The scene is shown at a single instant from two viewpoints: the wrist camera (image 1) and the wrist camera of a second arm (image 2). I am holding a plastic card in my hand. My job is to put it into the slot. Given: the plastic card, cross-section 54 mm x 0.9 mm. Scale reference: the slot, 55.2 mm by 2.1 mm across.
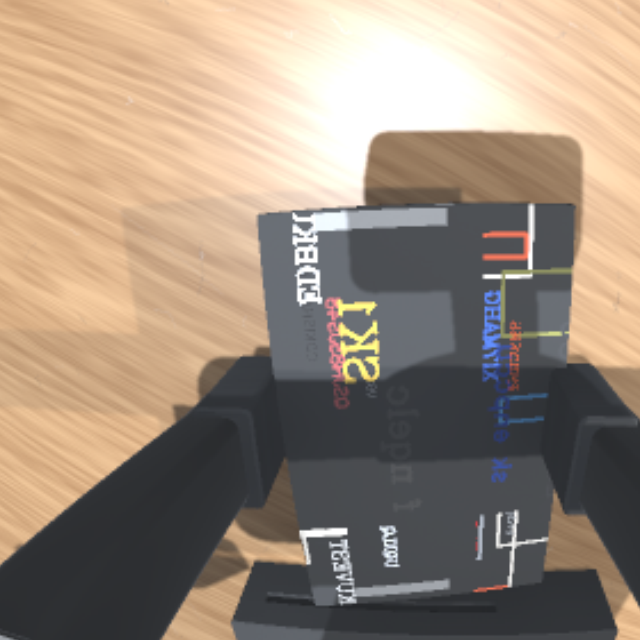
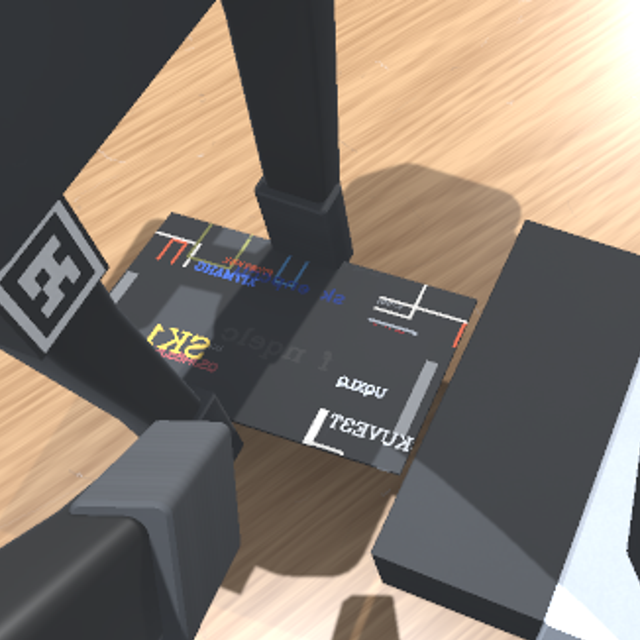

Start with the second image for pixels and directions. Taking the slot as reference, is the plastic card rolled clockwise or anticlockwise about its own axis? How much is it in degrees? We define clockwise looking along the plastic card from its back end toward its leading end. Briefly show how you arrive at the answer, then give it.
Across its leading end, its midline runs from [402, 469] to [476, 304]
Matched to the slot, that would run from [403, 476] to [476, 295]
So it's rolled about 8° anticlockwise
So: Anticlockwise, 8°
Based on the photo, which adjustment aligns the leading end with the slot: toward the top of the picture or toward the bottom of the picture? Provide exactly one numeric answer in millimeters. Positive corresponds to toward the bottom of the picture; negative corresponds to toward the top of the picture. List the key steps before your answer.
Leading end at [441, 381], slot at [437, 429]
Gap along the axis ≈ 3.8 mm
Pushed straight in, it lands at [456, 386]
Its miss has a component of 47.1 px toward the top of the picture
Scale that way ≈ 4.33 px/mm
Offset = 47.1 / 4.33 = 10.9 mm
So: +10.9
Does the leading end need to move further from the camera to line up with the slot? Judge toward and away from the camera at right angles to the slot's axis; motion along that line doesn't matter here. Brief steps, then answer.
The second image: leading end at [441, 381], slot at [437, 429]
The first image: leading end at [430, 596], slot at [379, 605]
Let g be the gap along the axis, d the offset away from the second image's camera, and s the offset downward in the second image
s ≈ -10.9 mm
In the second image it looks 2.8 mm out along the axis: 0.98 g - 0.2 d - 0.01 s = 2.8
In the first image it looks 1.7 mm out along the axis: 0.69 g + 0.62 d + 0.38 s = 1.7
Solving: g = 3.8 mm, d = 5.2 mm
So: No
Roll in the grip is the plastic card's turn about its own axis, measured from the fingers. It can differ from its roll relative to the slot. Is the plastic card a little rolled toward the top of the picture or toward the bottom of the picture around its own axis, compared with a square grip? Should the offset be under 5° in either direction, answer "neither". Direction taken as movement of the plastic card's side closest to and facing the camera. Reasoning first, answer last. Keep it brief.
Across its leading end, its midline runs from [402, 469] to [476, 304]
Square in the fingers, that would run from [403, 476] to [476, 296]
So it's rolled about 7° toward the top of the picture
So: Up
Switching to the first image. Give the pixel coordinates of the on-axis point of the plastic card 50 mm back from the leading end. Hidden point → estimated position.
[425, 403]
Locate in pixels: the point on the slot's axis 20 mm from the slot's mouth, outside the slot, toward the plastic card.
[377, 542]
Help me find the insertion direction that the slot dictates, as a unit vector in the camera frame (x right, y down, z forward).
[-0.03, 0.92, 0.40]
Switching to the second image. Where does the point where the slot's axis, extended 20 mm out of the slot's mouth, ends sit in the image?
[357, 401]
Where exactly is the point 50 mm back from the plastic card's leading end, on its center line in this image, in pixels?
[248, 323]
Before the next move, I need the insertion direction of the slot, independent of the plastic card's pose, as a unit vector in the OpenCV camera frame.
[0.93, 0.34, -0.15]
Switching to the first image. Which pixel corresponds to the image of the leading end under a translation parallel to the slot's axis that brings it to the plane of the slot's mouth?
[430, 607]
